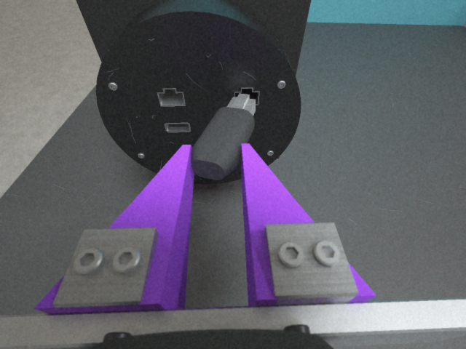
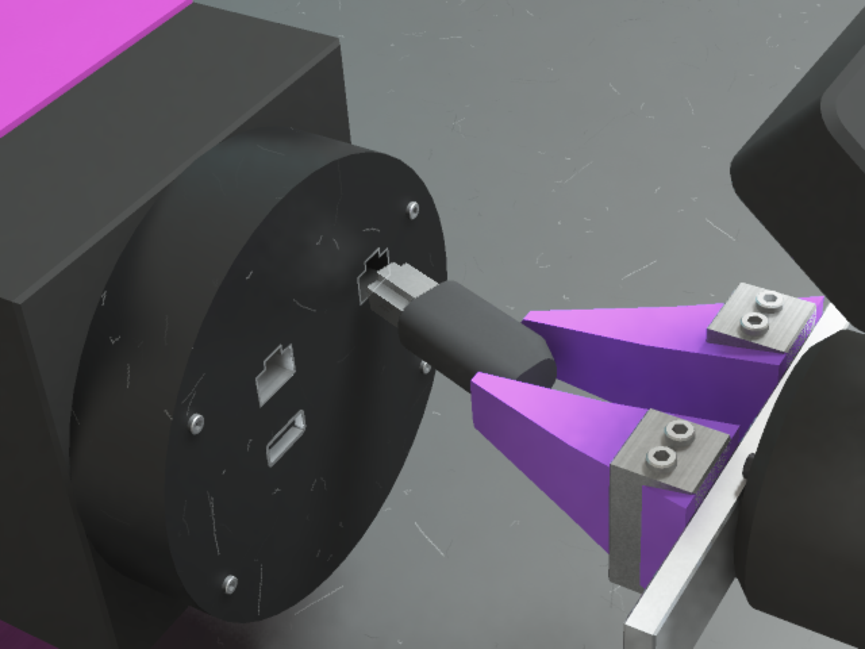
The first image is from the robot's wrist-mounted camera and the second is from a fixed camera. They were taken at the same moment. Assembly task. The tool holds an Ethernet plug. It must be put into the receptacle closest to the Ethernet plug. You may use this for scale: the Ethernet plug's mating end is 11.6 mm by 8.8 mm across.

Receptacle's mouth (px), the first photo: (246,98)
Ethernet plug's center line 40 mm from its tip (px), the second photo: (503,363)
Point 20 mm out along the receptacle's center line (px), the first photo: (249,121)
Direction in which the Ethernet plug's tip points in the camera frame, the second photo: [-0.63, -0.43, 0.65]
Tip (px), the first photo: (244,103)
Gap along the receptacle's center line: 4.7 mm
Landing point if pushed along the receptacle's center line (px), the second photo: (370,280)
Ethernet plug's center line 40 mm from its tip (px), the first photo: (216,154)
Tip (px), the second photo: (388,285)
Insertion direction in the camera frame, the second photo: [-0.85, -0.28, 0.44]
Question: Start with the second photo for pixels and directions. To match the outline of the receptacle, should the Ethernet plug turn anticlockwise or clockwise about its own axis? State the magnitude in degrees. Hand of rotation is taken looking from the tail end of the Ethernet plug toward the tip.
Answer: Clockwise, 3.1 degrees
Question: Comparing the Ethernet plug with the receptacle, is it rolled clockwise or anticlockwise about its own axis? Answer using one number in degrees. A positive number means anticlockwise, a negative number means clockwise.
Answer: 3.1
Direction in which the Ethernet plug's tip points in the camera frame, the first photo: [0.30, -0.69, 0.66]
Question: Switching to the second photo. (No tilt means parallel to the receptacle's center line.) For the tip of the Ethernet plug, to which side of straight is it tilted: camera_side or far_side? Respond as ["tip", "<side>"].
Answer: ["tip", "far_side"]
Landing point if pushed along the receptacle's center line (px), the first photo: (244,98)
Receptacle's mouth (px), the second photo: (374,276)
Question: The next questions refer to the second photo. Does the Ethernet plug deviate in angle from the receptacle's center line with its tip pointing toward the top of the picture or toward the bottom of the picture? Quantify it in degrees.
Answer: Up, 11.8 degrees
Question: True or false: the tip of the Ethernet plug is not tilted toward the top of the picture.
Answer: False
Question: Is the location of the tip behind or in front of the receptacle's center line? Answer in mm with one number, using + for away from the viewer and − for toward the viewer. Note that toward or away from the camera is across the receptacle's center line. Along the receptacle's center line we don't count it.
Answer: -0.9
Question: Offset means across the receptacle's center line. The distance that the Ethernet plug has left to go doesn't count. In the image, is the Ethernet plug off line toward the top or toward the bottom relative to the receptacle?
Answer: Toward the bottom
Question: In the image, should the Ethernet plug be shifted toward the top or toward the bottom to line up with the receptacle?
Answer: Toward the top
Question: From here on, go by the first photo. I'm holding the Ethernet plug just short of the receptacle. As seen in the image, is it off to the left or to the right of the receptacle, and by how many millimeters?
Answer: To the left, 1.4 mm
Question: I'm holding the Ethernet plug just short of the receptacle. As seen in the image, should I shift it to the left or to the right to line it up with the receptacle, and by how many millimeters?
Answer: To the right, 1.4 mm
